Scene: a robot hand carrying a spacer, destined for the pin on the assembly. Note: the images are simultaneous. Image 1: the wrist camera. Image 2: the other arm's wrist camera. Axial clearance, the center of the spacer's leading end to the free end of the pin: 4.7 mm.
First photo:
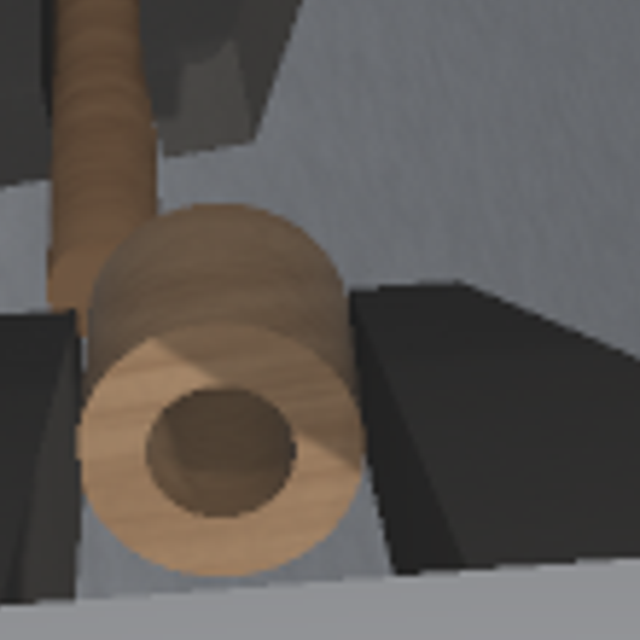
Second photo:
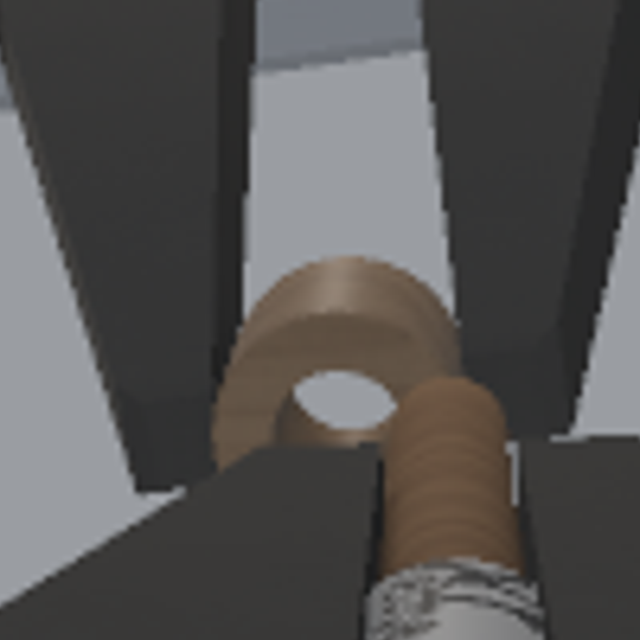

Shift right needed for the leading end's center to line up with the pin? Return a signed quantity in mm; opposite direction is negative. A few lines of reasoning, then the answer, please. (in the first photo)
Leading end at (219, 320), pin at (104, 291)
Gap along the axis ≈ 4.7 mm
Pushed straight on, it lands at (216, 283)
Its miss has a component of 112.0 px right
Scale that way ≈ 16.11 px/mm
Offset = 112.0 / 16.11 = 7.0 mm
=> -7.0
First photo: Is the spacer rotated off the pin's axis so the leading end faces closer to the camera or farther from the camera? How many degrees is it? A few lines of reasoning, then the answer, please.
Leading end at (219, 320)
10 mm back along its center line: (220, 397)
If it were straight, that would be at (225, 407)
The difference has a component of 10.1 px closer to the camera
At about 14.87 px/mm, that's 10.1 / 14.87 = 0.7 mm
Its tail end leans asin(0.7 / 10) = 4° that way, so its leading end points farther from the camera
=> farther, 4°
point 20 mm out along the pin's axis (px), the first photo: (105, 466)
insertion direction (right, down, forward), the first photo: [-0.04, -0.47, 0.88]
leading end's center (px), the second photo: (338, 435)
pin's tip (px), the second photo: (448, 434)
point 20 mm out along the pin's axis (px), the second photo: (447, 376)
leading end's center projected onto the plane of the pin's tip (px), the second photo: (336, 450)
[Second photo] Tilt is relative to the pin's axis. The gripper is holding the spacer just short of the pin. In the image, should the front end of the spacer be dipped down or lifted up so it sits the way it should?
up
